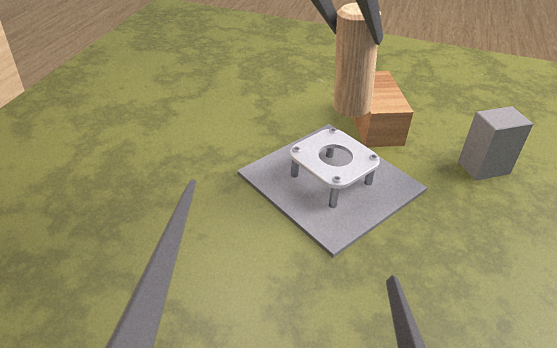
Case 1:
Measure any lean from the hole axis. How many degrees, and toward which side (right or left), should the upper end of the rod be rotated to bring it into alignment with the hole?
5° to the right
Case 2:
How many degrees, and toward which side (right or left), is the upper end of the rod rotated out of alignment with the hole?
5° to the left
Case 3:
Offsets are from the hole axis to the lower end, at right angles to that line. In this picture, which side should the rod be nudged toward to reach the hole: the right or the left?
It should be nudged toward the left.
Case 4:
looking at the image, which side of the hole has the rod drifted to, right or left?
right
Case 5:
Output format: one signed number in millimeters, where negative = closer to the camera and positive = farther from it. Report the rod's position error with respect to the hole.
-7.8
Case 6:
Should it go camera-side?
No.
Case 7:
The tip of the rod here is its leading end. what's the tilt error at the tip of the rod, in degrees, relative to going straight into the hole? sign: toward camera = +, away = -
+2°
